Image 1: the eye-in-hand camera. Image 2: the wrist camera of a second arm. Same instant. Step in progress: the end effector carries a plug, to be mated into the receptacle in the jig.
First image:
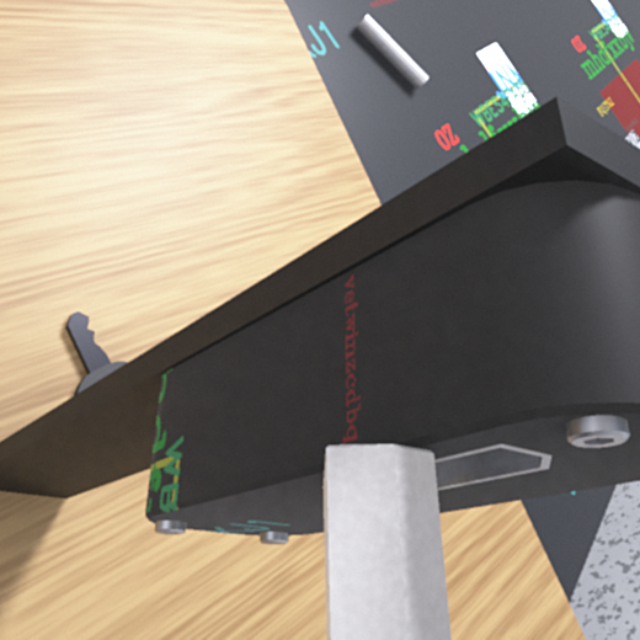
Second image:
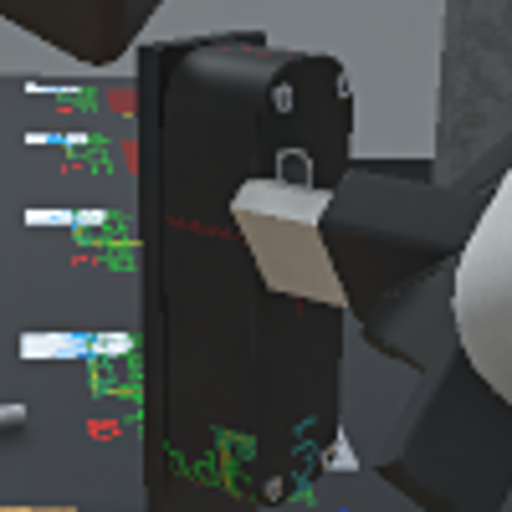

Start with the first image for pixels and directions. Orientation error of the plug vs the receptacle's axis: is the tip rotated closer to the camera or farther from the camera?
closer

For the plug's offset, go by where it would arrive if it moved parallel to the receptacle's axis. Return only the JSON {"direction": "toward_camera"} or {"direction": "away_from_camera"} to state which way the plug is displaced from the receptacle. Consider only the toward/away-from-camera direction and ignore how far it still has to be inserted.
{"direction": "toward_camera"}

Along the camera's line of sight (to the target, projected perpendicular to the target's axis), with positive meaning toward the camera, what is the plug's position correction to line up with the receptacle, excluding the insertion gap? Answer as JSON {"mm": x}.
{"mm": -6.4}

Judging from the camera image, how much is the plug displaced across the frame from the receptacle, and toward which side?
7.3 mm toward the left

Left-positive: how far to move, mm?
-7.3 mm

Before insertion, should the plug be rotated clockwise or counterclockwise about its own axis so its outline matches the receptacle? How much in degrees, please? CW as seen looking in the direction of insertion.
clockwise, 37 degrees

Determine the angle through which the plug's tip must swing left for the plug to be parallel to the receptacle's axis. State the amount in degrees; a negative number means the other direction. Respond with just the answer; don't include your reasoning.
-1

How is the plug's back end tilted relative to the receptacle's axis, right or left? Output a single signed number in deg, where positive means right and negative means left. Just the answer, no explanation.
1
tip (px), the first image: [373, 466]
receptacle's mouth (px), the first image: [449, 473]
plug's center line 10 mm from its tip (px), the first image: [380, 588]
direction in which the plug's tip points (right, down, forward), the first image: [-0.02, -0.87, 0.50]
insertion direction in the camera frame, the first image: [0.01, -0.85, 0.53]
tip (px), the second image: [262, 228]
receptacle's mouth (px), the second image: [293, 214]
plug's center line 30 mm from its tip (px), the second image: [421, 262]
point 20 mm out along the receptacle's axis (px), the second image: [392, 234]
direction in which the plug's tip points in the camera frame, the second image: [-0.85, -0.26, 0.46]
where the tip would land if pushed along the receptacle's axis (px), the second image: [259, 228]
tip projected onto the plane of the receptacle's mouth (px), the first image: [373, 460]
